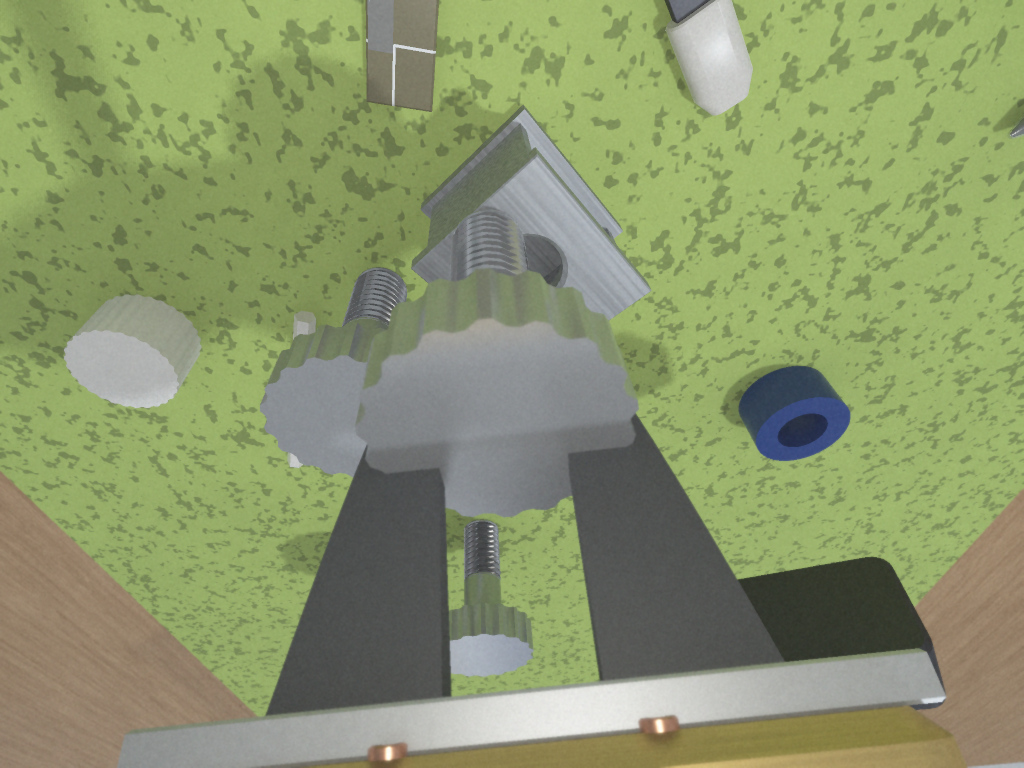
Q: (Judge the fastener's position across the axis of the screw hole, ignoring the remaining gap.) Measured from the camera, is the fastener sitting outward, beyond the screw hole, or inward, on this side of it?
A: Inward
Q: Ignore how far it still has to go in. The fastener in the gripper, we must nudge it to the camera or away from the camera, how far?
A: Away from the camera, 10.5 mm.
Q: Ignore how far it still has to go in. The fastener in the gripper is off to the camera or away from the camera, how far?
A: To the camera, 10.5 mm.
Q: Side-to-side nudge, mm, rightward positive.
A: 9.7 mm
